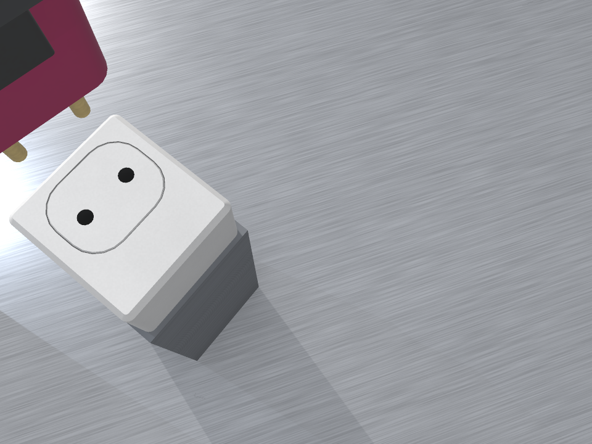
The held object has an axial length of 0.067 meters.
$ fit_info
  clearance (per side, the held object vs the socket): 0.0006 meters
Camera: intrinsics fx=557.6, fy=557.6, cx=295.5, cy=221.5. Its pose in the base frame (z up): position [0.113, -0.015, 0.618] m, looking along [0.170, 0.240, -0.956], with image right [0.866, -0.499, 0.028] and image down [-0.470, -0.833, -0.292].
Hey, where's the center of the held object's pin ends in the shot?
[51, 132]

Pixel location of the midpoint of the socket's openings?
[105, 195]

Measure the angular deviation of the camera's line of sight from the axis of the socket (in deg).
26

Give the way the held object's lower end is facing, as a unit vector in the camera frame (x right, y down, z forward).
[-0.11, 0.23, 0.97]

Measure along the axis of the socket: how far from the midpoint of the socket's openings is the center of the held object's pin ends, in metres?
0.0438 m

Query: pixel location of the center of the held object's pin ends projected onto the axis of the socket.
[54, 137]

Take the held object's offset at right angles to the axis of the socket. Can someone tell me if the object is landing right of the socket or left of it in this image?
It's landing left of it.

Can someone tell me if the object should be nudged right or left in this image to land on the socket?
It should be nudged right.

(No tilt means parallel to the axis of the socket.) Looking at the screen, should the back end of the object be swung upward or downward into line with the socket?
upward

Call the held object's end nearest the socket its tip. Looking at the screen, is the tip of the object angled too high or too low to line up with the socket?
Too high

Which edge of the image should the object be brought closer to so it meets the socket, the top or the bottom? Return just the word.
bottom

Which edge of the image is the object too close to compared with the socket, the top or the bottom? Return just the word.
top

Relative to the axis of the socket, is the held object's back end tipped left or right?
right

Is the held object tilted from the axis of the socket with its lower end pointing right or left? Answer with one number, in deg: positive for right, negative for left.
-5

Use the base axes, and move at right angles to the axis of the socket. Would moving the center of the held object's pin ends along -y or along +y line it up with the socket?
-y

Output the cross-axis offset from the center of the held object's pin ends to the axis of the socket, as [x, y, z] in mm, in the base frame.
[0.2, -1.8, 0.0]

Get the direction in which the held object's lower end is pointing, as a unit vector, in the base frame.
[-0.04, 0.10, -0.99]

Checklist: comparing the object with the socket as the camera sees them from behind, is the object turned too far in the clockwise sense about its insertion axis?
Yes

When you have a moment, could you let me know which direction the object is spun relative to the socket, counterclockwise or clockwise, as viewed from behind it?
Clockwise
